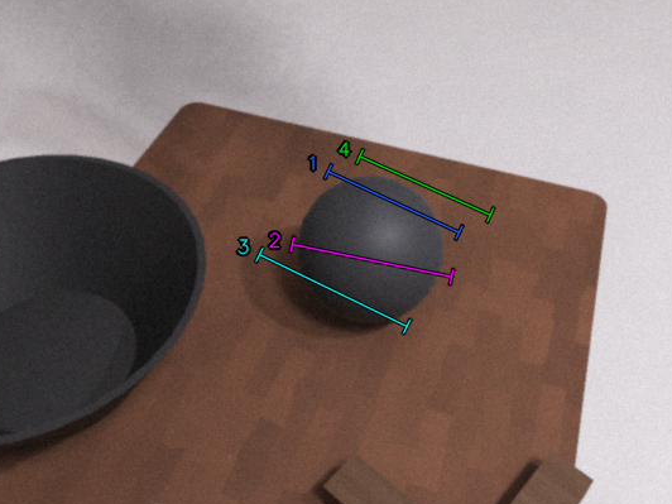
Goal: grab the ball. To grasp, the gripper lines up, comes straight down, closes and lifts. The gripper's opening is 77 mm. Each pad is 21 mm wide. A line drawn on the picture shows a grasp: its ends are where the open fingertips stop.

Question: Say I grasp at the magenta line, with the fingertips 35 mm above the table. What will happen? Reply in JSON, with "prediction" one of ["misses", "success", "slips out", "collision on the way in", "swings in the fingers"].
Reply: {"prediction": "success"}
